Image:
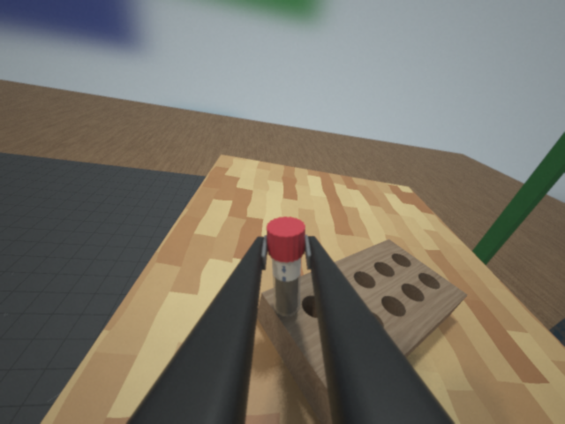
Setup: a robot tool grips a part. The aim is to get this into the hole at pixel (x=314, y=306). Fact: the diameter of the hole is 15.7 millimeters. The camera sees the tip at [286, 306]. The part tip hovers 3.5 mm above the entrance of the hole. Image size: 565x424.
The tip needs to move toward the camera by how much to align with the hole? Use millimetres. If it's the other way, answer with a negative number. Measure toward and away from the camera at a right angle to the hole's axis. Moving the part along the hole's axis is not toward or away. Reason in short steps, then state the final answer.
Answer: Tip at [286, 306], hole at [314, 306]
Gap along the axis ≈ 3.5 mm
Pushed straight in, it lands at [285, 310]
Its miss has a component of 15.1 px toward the camera
Scale that way ≈ 1.41 px/mm
Offset = 15.1 / 1.41 = 10.7 mm
So: -10.7
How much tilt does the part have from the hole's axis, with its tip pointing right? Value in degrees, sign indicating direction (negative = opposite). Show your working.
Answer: Tip at [286, 306]
50 mm back along its center line: [285, 232]
If it were straight, that would be at [307, 238]
The difference has a component of 22.2 px left
At about 2.15 px/mm, that's 22.2 / 2.15 = 10.3 mm
Its top leans asin(10.3 / 50) = 12° that way, so its tip points right
So: 12
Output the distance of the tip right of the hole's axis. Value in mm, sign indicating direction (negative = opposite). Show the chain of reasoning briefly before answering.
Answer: Tip at [286, 306], hole at [314, 306]
Gap along the axis ≈ 3.5 mm
Pushed straight in, it lands at [285, 310]
Its miss has a component of 25.7 px left
Scale that way ≈ 1.74 px/mm
Offset = 25.7 / 1.74 = 14.8 mm
So: -14.8
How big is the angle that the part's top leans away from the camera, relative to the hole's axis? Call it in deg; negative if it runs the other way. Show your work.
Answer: Tip at [286, 306]
50 mm back along its center line: [285, 232]
If it were straight, that would be at [307, 238]
The difference has a component of 0.3 px away from the camera
At about 1.29 px/mm, that's 0.3 / 1.29 = 0.2 mm
Its top leans asin(0.2 / 50) = 0° that way
So: 0
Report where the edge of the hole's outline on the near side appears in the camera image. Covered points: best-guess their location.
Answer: [311, 316]
